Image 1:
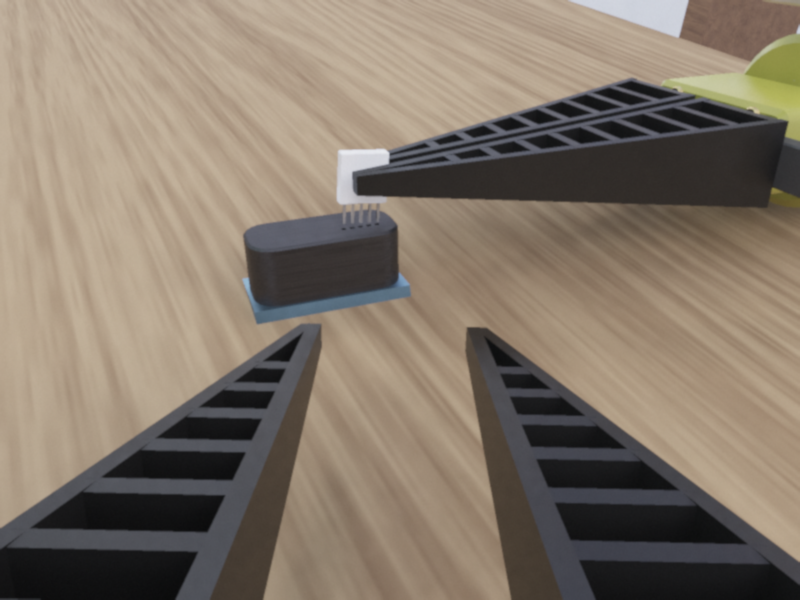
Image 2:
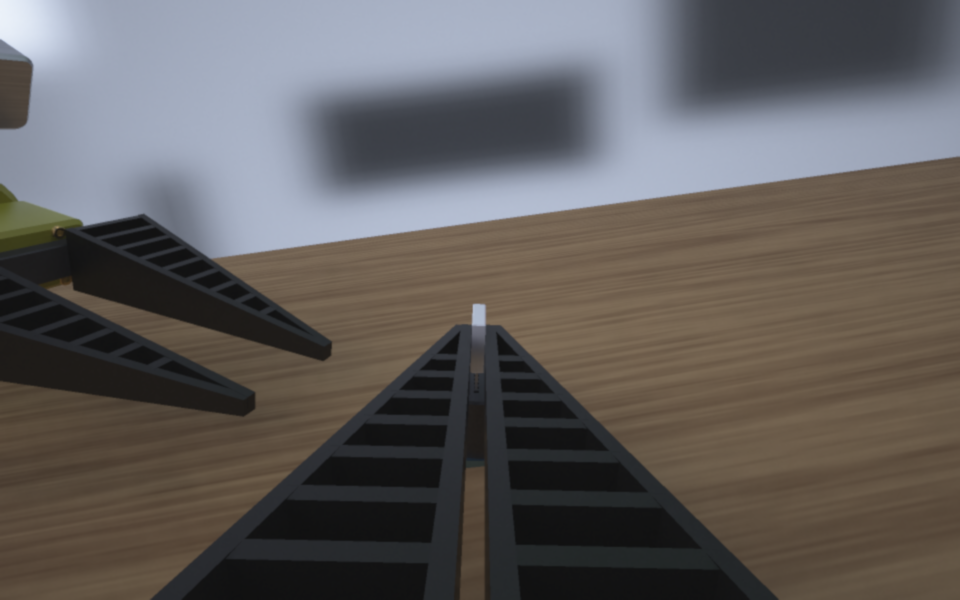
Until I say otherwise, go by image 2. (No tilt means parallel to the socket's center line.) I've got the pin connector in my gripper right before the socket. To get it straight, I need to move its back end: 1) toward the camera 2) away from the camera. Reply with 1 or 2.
2
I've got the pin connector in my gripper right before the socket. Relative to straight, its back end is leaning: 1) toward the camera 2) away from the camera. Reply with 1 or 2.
1
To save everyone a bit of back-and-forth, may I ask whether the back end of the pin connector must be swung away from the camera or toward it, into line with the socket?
Away
